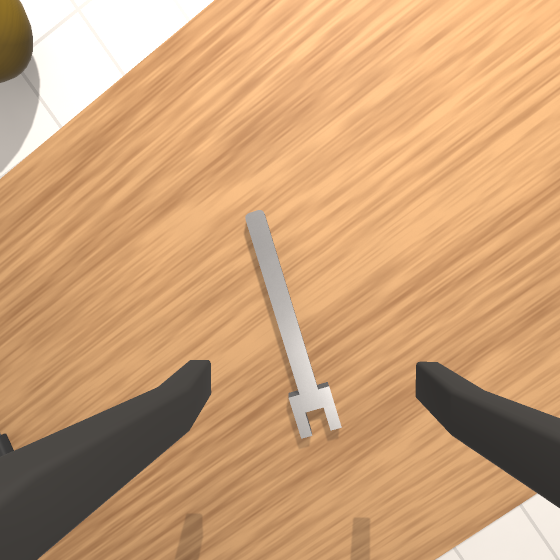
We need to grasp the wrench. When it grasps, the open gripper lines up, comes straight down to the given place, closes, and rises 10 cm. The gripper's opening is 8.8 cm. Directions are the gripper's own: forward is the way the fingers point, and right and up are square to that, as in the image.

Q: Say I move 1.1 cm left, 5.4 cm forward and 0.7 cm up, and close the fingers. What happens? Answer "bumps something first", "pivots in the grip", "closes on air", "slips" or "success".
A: closes on air

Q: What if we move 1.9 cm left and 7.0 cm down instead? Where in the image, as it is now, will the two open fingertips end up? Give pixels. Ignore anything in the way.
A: [172, 529] and [368, 534]

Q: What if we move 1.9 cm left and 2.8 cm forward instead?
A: [188, 357] and [356, 359]

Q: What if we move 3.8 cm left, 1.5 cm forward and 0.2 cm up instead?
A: [140, 361] and [321, 363]

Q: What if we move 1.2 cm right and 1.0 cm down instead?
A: [238, 401] and [443, 404]
